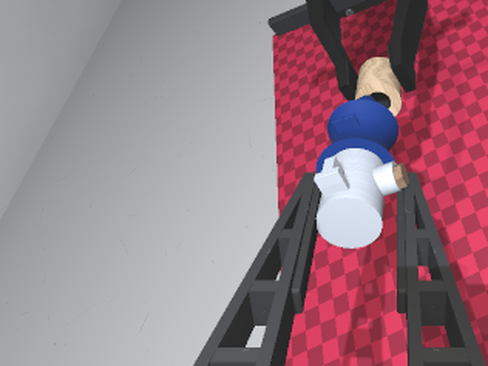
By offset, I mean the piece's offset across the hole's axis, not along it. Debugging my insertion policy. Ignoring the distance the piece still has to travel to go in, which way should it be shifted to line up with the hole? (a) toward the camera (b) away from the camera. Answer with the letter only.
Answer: b
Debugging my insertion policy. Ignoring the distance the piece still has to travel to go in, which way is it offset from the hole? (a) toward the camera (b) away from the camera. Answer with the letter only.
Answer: a
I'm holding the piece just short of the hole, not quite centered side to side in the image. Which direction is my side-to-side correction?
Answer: Rightward.
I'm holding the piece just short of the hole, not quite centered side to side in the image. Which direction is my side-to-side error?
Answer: Leftward.
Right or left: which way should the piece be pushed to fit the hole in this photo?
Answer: It should be pushed to the right.
